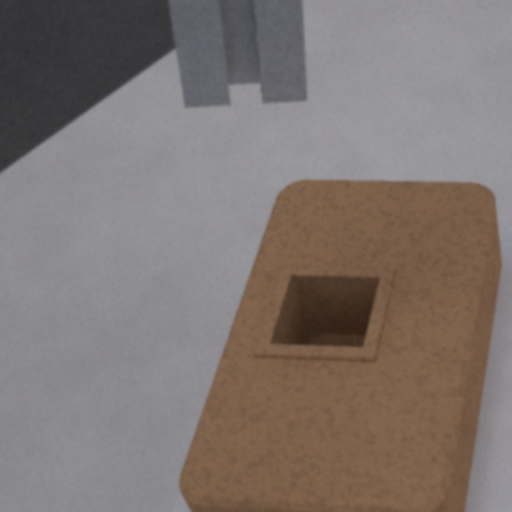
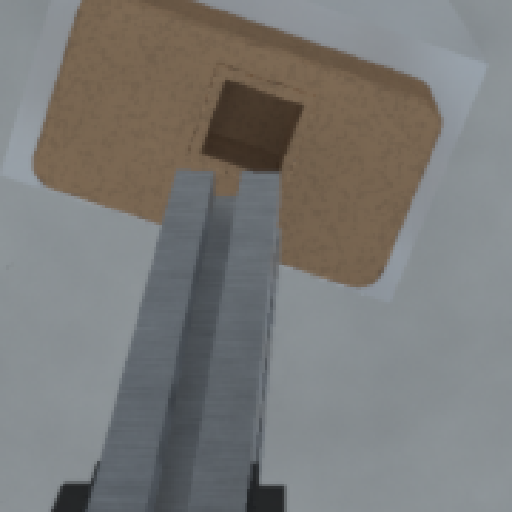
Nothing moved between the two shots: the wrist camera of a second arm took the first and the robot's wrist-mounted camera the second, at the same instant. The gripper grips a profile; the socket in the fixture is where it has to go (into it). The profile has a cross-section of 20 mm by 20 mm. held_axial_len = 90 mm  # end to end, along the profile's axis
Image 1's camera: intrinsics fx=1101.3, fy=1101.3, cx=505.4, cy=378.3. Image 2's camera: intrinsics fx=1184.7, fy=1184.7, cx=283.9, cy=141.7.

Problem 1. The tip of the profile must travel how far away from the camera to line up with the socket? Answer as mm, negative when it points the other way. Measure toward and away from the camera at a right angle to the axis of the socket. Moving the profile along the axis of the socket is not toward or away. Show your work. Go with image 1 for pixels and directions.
Image 1: leading end at [242, 68], socket at [326, 309]
Image 2: leading end at [228, 215], socket at [251, 129]
Let g be the gap along the axis, d the offset away from image 1's camera, and s the offset to the right in image 1
s ≈ -2.1 mm
In image 1 it looks 43.7 mm out along the axis: 0.7 g + 0.71 d = 43.7
In image 2 it looks -2.1 mm across the axis (right is positive): 0.97 d + 0.23 s = -2.1
Solving: g = 64.1 mm, d = -1.7 mm
Answer: 1.7

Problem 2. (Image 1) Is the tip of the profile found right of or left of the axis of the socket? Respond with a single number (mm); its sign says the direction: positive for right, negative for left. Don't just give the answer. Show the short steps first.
Leading end at [242, 68], socket at [326, 309]
Gap along the axis ≈ 64.1 mm
Pushed straight in, it lands at [318, 317]
Its miss has a component of 9.9 px left
Scale that way ≈ 4.64 px/mm
Offset = 9.9 / 4.64 = 2.1 mm
Answer: -2.1

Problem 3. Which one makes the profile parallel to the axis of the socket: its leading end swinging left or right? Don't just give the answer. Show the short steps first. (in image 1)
Leading end at [242, 68]
10 mm back along its center line: [237, 17]
If it were straight, that would be at [226, 17]
The difference has a component of 10.0 px right
At about 6.13 px/mm, that's 10.0 / 6.13 = 1.6 mm
Its back end leans asin(1.6 / 10) = 9° that way, so its leading end points left
Answer: right

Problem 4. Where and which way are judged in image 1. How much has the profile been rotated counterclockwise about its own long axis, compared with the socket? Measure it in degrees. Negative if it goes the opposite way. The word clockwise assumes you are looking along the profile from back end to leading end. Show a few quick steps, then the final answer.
Across its leading end, its midline runs from [182, 71] to [301, 65]
Matched to the socket, that would run from [184, 60] to [299, 77]
So it's rolled about 19° counterclockwise
Answer: 19

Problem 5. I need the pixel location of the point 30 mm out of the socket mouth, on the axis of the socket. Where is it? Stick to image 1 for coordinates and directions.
[295, 207]

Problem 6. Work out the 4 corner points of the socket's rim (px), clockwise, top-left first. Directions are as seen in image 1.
[291, 274], [380, 277], [363, 347], [269, 343]

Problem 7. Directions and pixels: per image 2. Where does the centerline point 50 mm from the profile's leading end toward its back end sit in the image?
[201, 376]

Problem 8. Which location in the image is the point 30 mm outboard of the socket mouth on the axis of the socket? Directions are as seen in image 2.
[245, 168]

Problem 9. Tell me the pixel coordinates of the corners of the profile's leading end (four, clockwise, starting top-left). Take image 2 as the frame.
[176, 169], [279, 171], [279, 259], [180, 257]

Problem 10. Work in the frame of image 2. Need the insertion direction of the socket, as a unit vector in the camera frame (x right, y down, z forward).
[0.01, -0.30, 0.95]

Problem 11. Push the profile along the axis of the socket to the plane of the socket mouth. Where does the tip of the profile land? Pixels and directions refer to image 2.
[244, 121]

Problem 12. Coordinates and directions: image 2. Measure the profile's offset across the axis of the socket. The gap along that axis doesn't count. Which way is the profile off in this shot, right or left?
It's off to the left.

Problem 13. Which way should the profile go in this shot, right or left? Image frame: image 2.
It should go right.

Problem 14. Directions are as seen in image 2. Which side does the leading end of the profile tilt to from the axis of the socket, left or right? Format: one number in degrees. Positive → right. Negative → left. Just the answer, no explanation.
0

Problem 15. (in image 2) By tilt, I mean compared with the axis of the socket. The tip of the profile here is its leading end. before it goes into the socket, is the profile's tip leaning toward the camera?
yes

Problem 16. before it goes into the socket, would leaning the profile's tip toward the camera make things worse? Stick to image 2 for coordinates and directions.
yes
